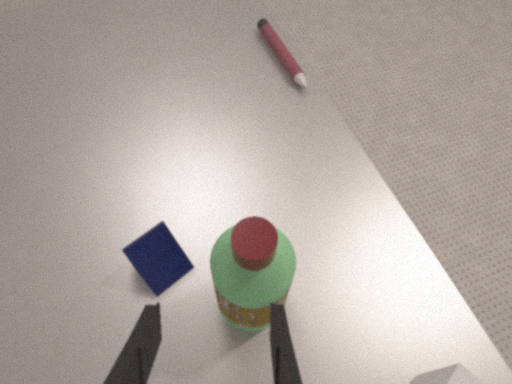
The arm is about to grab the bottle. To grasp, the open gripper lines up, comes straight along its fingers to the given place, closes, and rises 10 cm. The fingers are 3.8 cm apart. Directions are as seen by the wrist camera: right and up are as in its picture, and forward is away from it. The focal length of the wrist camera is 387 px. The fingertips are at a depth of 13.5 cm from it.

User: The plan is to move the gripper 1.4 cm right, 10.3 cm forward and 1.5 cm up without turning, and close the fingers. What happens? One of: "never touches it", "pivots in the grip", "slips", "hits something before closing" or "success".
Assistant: success
